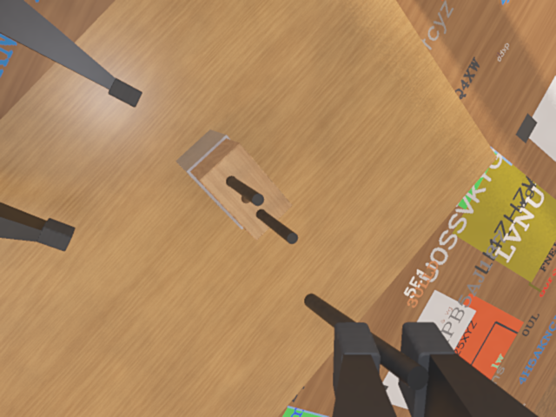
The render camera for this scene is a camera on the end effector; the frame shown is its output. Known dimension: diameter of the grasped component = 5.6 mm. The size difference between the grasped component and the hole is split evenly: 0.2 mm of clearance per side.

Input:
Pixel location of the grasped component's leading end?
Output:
(310,300)
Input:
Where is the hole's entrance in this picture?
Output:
(246,198)
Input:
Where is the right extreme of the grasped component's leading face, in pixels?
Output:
(317,299)
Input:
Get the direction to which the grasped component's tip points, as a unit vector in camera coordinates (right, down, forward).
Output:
[-0.28, -0.05, 0.96]
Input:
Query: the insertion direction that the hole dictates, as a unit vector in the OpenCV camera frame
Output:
[-0.36, -0.24, 0.90]
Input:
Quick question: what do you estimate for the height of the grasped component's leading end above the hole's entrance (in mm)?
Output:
80.1 mm
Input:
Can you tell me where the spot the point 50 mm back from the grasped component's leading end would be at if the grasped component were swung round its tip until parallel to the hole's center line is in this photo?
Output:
(389,379)
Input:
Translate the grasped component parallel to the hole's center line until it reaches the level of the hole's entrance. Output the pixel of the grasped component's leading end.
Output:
(248,237)
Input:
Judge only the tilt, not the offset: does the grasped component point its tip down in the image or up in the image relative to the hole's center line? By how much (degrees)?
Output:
Down, 11.5°
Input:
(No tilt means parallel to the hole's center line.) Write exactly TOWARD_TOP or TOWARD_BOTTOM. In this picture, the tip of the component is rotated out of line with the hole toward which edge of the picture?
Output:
TOWARD_BOTTOM
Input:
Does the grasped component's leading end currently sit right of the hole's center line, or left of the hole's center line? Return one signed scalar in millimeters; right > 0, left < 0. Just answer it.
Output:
0.5
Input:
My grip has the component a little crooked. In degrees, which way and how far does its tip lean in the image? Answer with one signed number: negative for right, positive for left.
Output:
-4.5°
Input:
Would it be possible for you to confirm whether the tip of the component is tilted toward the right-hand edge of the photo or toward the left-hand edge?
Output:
It is tilted toward the right-hand edge.
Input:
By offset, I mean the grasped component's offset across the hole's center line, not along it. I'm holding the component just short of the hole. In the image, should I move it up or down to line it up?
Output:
up
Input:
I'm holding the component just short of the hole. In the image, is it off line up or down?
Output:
down
